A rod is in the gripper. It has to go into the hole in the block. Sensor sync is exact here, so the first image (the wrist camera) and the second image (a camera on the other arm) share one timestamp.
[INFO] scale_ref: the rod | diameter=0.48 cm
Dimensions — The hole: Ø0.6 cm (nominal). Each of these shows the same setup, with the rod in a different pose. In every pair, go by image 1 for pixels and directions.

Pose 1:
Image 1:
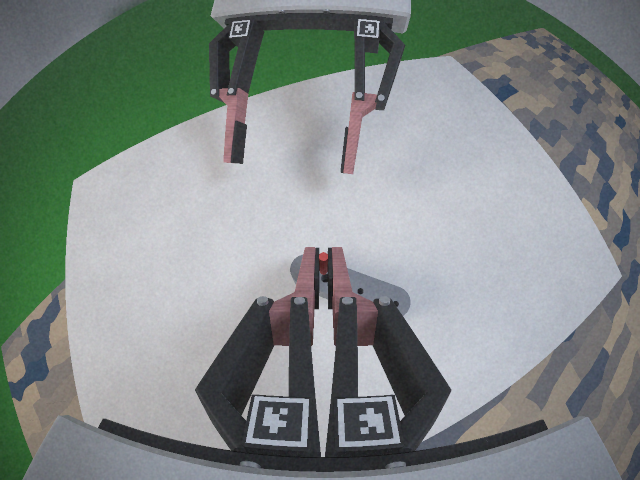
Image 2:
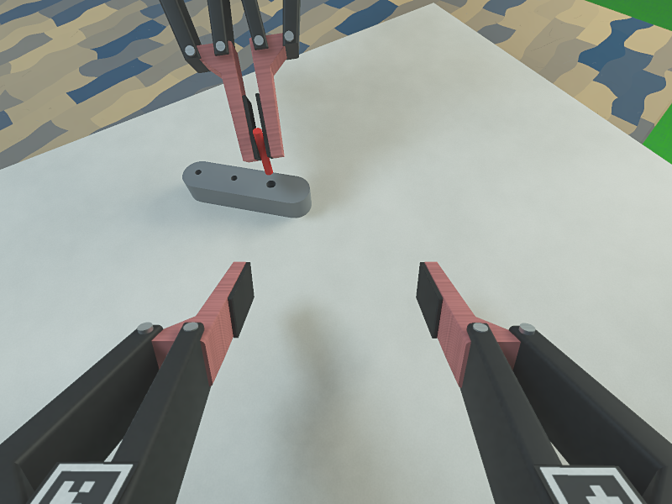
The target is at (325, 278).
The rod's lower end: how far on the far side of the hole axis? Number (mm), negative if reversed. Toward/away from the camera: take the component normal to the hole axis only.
+1.1
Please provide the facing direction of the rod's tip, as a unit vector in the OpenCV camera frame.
[0.01, 0.36, 0.93]
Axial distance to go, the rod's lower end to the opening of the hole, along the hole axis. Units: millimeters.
11.8 mm

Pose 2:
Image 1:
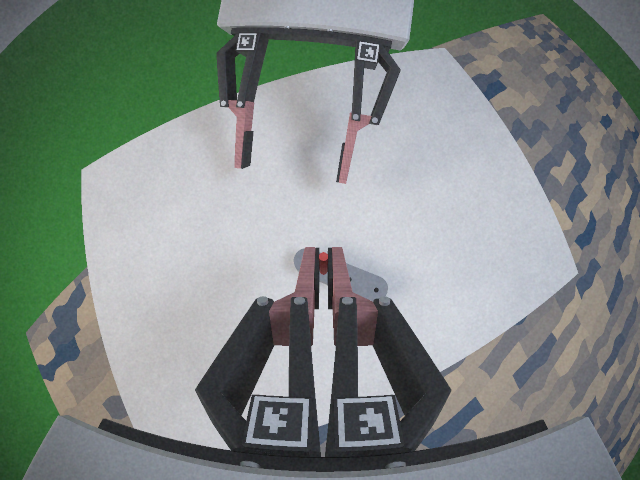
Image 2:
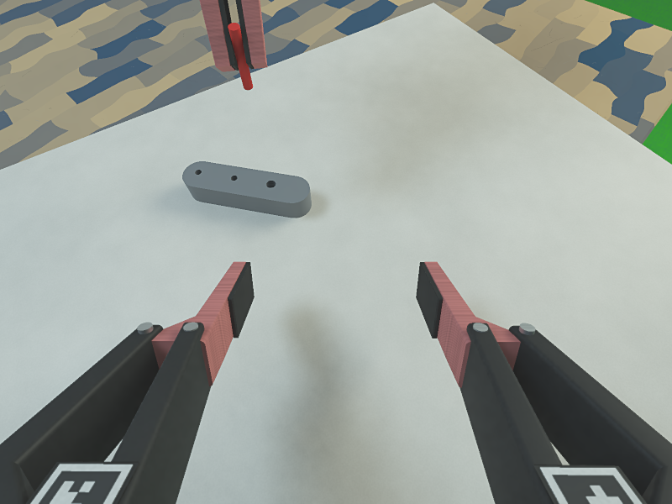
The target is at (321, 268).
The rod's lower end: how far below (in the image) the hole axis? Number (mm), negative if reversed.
+10.6
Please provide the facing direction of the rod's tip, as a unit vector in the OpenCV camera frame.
[0.01, 0.36, 0.93]
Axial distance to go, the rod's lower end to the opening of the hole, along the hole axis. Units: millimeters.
60.5 mm

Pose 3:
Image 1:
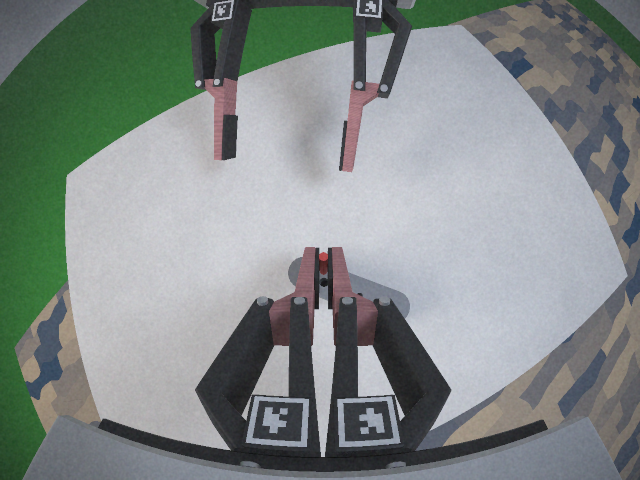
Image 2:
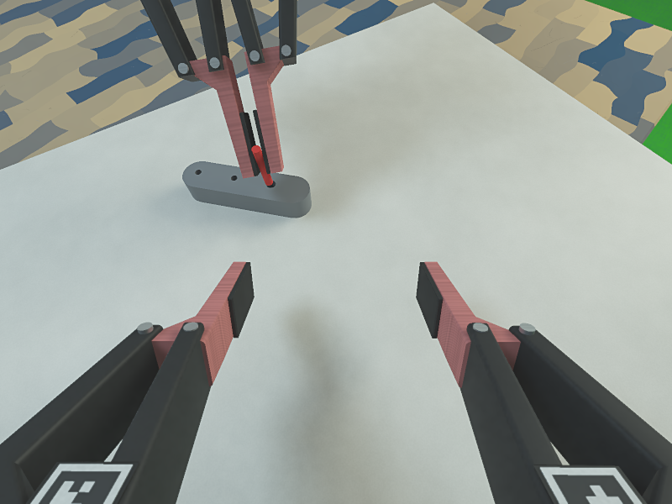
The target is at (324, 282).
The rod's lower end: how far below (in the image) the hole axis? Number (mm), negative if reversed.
-5.9
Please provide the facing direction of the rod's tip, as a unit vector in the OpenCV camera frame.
[0.01, 0.36, 0.93]
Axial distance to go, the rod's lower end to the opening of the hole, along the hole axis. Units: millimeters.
8.7 mm

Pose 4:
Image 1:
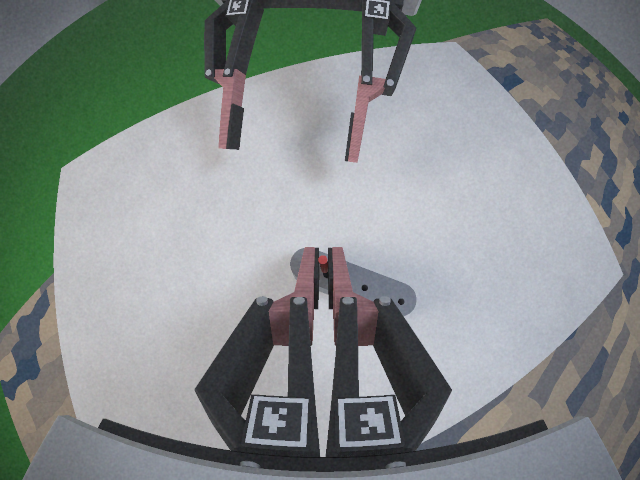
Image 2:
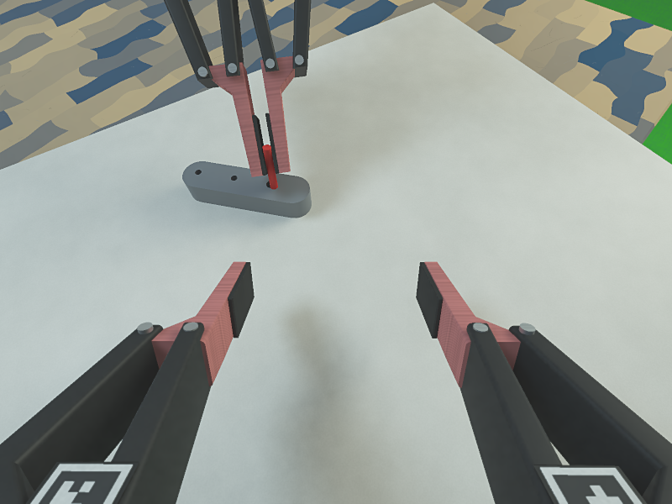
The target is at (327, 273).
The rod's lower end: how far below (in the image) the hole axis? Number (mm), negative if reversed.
-2.7
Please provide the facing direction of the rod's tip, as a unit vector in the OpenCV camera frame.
[0.05, 0.26, 0.96]
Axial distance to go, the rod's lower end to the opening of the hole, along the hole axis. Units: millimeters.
0.4 mm

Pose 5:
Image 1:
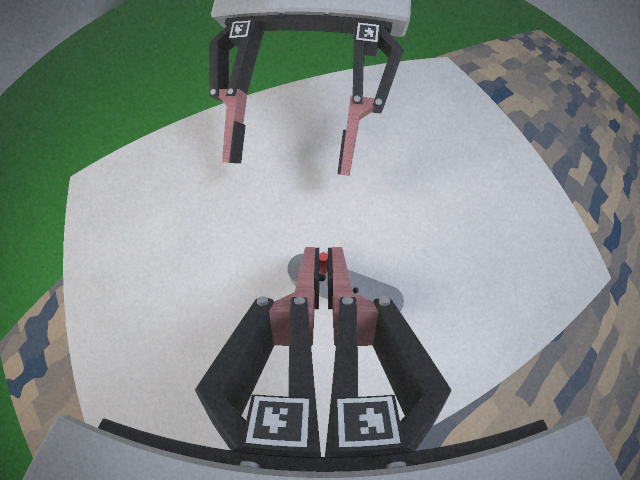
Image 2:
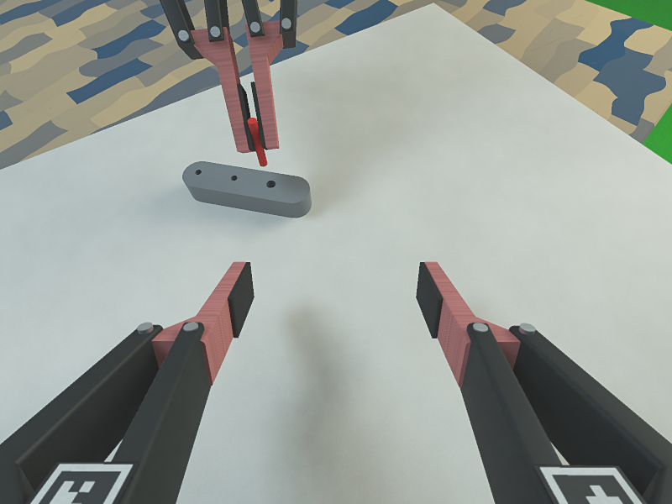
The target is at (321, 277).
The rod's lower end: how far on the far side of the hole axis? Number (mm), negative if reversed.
-1.0
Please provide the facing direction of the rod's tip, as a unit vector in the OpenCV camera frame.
[0.01, 0.36, 0.93]
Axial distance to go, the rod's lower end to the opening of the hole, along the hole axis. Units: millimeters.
17.4 mm

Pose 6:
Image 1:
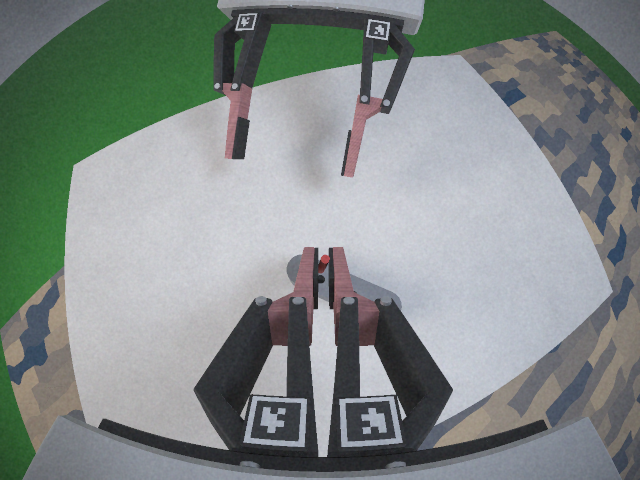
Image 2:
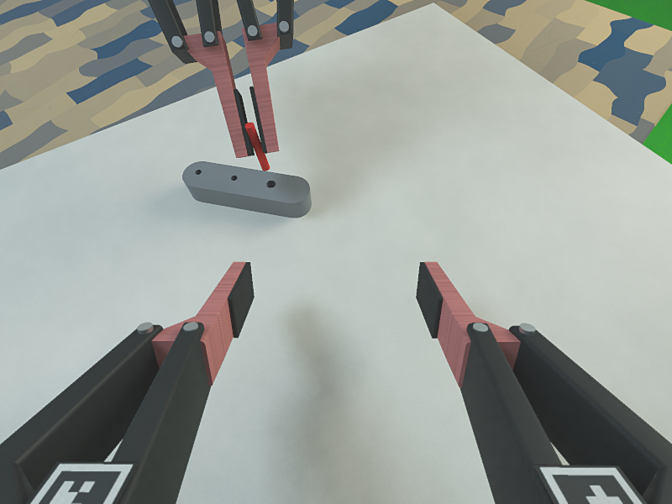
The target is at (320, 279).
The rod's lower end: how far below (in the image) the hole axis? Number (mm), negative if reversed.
-2.2
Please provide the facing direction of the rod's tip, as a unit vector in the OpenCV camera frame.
[-0.08, 0.28, 0.96]
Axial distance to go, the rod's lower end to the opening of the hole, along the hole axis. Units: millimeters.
16.9 mm
